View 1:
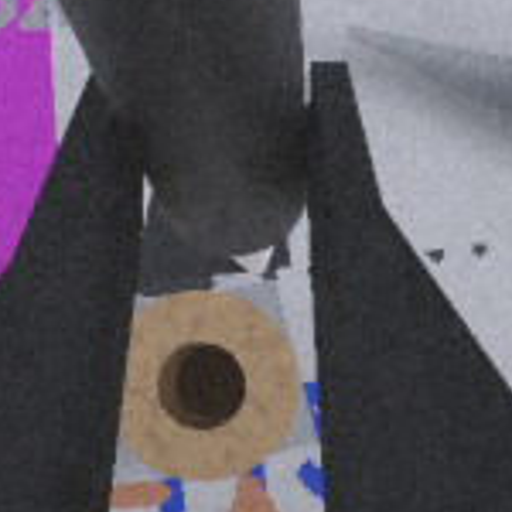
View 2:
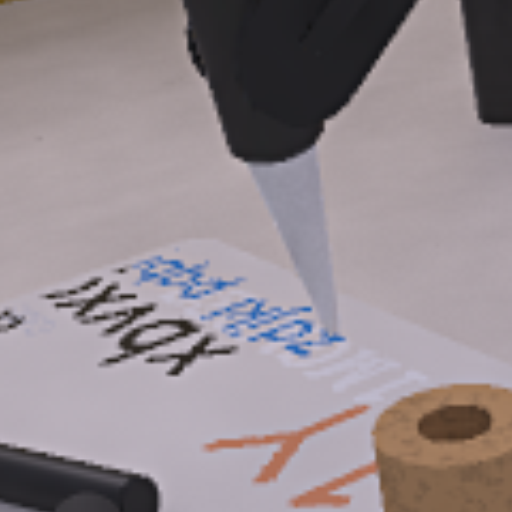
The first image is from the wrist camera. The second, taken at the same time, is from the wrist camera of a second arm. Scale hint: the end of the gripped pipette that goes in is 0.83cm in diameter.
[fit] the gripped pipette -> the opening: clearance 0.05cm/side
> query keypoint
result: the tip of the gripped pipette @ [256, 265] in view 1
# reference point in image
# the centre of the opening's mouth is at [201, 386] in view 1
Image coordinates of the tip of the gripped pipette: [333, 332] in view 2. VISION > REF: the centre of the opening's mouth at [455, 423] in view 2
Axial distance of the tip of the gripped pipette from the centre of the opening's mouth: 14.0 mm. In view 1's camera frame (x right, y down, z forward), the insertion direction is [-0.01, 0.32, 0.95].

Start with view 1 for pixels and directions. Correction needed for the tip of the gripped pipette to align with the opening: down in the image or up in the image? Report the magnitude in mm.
down, 11.6 mm

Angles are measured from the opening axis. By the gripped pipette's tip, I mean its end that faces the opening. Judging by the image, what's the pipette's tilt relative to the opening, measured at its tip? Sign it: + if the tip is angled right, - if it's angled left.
3°

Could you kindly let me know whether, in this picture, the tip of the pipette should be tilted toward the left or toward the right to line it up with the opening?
The tip should be tilted toward the left.

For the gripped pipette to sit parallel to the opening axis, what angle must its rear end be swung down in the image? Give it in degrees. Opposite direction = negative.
8

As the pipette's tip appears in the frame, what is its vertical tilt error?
Tip tilted down

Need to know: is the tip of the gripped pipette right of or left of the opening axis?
right

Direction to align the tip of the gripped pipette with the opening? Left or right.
left

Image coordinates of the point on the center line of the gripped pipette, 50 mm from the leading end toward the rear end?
[196, 41]

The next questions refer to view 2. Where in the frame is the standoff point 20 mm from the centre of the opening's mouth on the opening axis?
[437, 274]

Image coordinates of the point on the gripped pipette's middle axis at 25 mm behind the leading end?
[278, 145]

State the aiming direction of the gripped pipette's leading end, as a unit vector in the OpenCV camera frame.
[0.19, 0.82, 0.55]

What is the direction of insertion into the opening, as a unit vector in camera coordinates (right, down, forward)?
[0.09, 0.89, 0.45]

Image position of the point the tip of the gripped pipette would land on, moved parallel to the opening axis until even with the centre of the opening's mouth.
[349, 434]

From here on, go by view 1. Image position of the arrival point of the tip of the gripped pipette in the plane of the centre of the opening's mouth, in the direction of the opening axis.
[257, 277]
